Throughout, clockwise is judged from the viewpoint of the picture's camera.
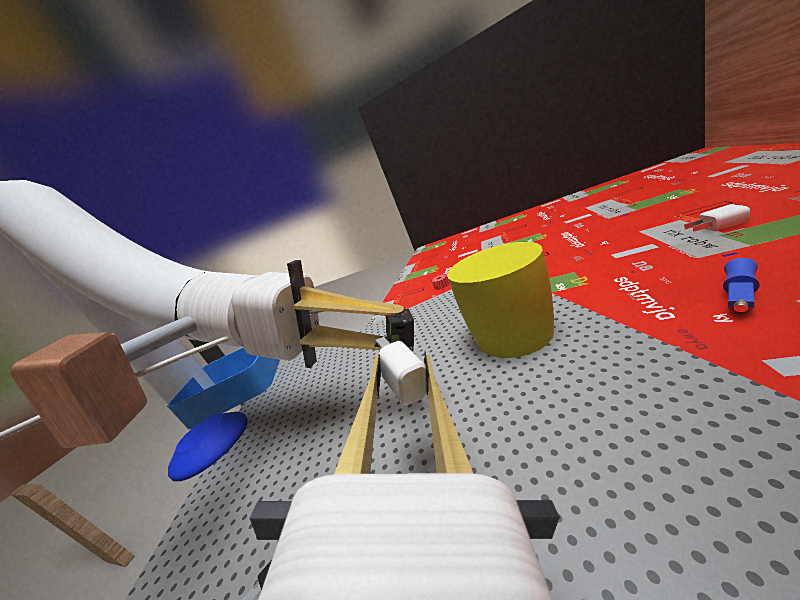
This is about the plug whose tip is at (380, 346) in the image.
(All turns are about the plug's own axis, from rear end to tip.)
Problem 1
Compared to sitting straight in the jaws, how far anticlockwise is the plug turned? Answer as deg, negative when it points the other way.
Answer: 5
